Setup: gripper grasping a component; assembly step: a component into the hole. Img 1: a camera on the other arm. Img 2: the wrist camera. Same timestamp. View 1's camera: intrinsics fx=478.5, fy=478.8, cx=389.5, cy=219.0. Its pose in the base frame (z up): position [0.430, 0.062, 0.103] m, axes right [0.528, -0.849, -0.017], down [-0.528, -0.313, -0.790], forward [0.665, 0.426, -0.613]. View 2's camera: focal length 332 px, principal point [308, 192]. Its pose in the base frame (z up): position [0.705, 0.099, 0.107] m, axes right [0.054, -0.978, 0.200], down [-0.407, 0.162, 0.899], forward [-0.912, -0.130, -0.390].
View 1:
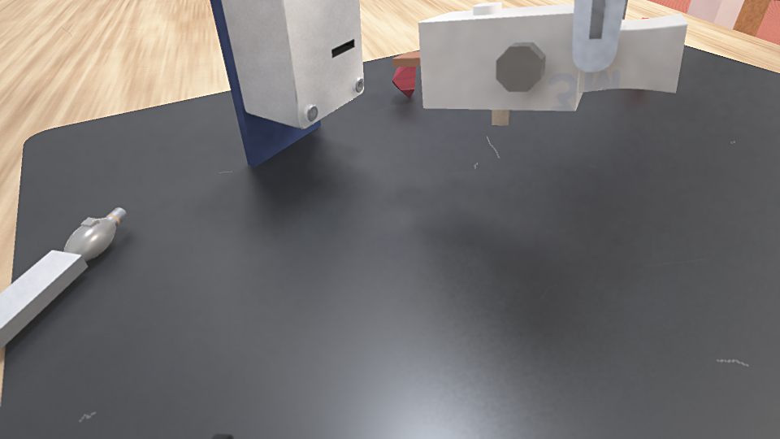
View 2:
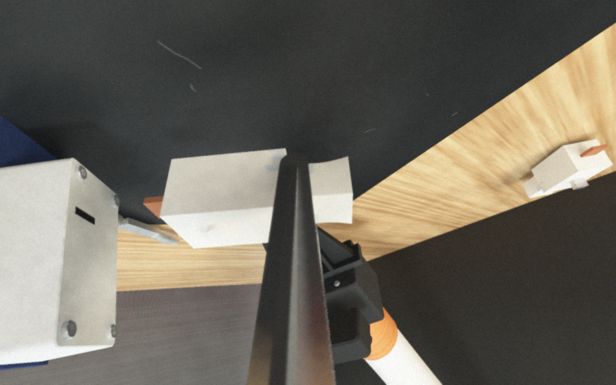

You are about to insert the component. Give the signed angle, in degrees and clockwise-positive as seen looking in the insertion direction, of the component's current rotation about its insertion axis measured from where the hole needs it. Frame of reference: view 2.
+8°
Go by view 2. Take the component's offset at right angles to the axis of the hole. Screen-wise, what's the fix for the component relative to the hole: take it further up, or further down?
Take it further up on the screen.
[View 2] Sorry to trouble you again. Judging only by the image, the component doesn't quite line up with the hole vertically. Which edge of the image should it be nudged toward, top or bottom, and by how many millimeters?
Top, 1.3 mm
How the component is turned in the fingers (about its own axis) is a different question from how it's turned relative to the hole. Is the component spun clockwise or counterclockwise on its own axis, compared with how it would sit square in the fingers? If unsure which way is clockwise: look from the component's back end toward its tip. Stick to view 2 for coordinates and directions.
Counterclockwise
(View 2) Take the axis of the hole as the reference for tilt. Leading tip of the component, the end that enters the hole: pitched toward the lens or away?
Away
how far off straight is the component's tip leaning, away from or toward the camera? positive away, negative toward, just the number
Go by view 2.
+11°
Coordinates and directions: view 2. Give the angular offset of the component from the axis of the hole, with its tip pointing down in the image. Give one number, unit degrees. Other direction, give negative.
-4
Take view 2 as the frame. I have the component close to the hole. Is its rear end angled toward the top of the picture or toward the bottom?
Bottom
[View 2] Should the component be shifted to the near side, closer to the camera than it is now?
Yes
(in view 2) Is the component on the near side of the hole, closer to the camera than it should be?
No
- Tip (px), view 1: [400, 59]
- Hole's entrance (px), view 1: [343, 48]
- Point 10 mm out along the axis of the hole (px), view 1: [365, 52]
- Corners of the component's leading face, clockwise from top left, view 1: [392, 58], [407, 52], [407, 59], [392, 66]
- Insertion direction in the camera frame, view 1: [-0.85, -0.31, 0.43]
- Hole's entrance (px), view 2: [85, 216]
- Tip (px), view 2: [151, 208]
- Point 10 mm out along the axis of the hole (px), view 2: [111, 211]
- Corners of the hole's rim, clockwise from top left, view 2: [75, 206], [95, 218], [94, 225], [75, 213]
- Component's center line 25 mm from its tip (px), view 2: [209, 203]
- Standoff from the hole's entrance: 25.5 mm
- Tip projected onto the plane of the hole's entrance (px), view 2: [87, 219]
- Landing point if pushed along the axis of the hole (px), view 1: [340, 47]
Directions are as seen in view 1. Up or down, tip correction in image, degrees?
Up 11°
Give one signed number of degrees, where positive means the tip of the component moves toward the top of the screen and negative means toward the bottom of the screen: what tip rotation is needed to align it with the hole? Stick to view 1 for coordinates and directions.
11
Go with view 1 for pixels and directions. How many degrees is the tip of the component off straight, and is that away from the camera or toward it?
5°, toward the camera
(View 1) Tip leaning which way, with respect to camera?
Toward the camera.
